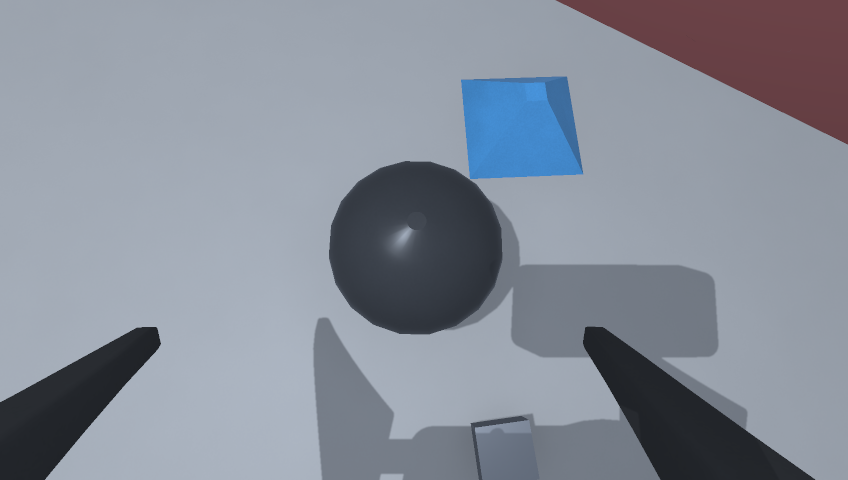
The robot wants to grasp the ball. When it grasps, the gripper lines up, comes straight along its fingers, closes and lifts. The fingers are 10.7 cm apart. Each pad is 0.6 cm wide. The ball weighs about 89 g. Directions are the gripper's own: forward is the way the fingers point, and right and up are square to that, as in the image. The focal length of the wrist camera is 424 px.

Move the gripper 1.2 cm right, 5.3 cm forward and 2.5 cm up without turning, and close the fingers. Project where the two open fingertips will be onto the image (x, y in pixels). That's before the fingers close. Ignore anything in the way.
(267, 189) and (572, 191)

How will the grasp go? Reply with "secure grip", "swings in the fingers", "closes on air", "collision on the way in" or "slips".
slips

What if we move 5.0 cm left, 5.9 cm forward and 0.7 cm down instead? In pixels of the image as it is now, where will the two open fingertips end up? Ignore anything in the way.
(118, 268) and (397, 269)

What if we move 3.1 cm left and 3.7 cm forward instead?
(127, 274) and (449, 274)

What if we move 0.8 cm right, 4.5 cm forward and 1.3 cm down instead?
(260, 298) and (555, 299)

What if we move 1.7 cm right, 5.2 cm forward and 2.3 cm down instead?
(291, 314) and (567, 314)

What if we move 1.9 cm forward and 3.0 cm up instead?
(177, 198) and (572, 201)

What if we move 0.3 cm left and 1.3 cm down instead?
(157, 378) and (566, 376)

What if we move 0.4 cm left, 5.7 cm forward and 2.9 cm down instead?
(244, 320) and (511, 320)

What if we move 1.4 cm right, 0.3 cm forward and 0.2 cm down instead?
(223, 336) and (632, 336)
